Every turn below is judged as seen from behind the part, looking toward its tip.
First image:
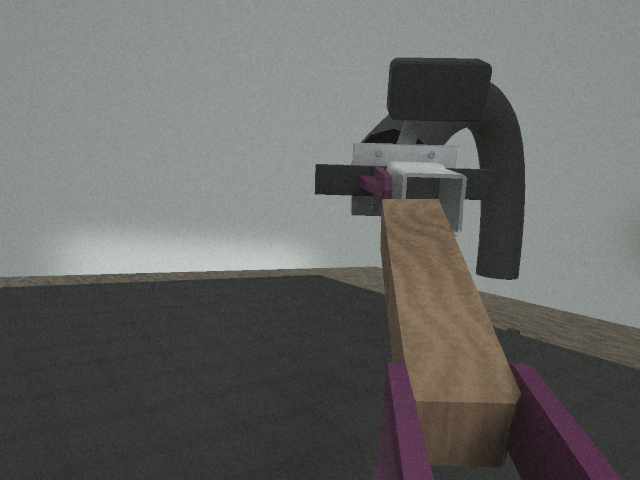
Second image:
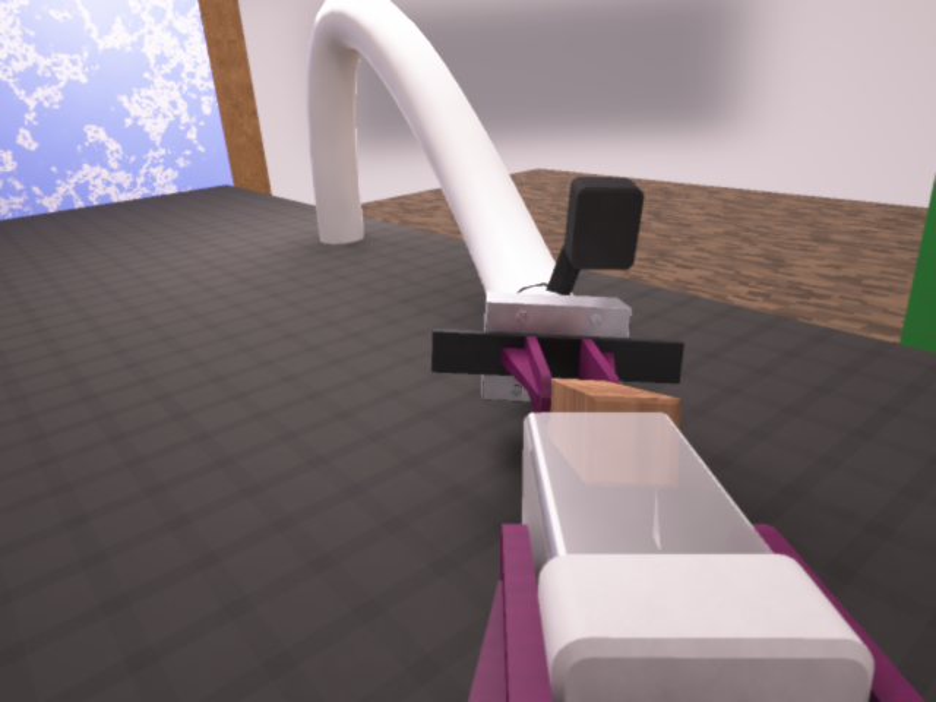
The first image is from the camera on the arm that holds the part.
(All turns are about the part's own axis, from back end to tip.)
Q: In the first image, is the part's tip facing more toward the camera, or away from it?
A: away
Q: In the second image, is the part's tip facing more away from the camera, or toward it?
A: toward
